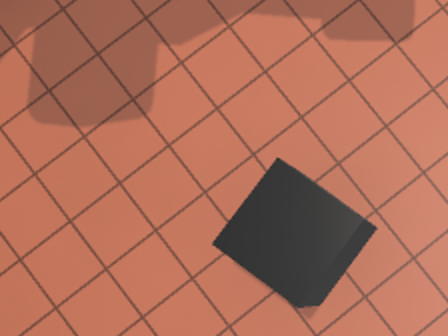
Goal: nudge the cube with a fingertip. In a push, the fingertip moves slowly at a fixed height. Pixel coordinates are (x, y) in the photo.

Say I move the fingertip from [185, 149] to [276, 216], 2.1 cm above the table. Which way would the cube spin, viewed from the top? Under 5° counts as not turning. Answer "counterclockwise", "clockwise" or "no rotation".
no rotation
